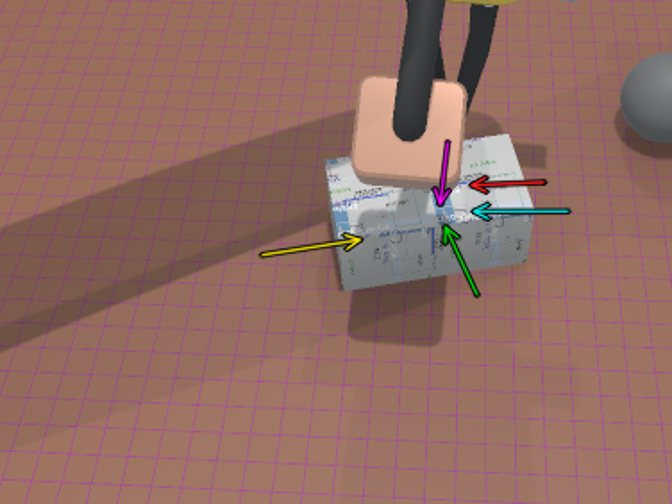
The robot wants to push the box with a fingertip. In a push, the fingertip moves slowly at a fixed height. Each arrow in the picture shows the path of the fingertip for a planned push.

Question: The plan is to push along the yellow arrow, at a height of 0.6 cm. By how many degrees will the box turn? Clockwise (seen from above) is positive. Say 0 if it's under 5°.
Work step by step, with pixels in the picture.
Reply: The push goes from (261, 254) to (359, 239).
In the picture, it goes mostly right.
The center of mass is at (426, 211). Projected to the push's height, it's at (426, 230).
The push's line passes through the center of mass.
Pushing right, through the center of mass, slides it with almost no turn.
Answer: 0
